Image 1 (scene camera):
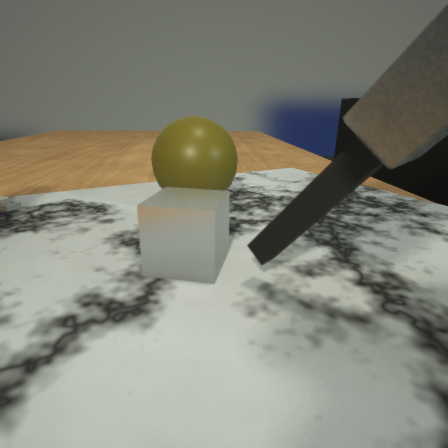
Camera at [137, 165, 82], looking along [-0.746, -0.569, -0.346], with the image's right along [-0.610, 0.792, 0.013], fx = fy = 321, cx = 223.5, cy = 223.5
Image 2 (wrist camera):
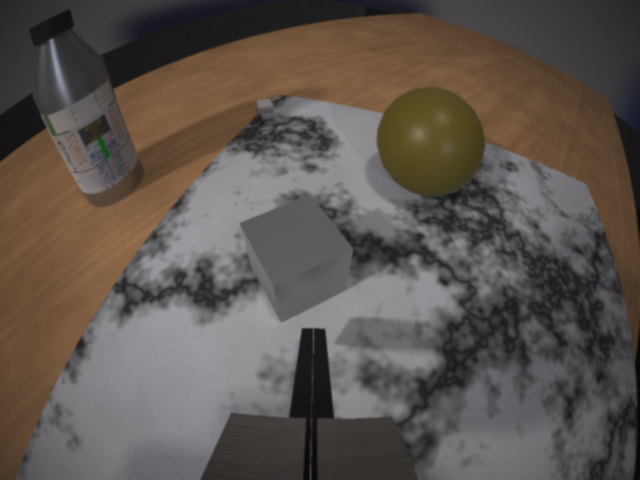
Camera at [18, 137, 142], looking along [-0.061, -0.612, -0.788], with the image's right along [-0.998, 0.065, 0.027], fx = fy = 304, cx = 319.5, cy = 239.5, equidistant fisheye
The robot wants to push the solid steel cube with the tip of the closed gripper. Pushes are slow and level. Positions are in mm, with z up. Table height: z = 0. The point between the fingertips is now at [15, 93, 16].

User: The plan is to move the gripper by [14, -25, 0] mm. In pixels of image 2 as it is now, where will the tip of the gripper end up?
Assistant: [280, 291]

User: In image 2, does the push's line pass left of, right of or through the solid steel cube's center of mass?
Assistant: Left of it

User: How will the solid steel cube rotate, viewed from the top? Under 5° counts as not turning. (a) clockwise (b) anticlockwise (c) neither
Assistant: a
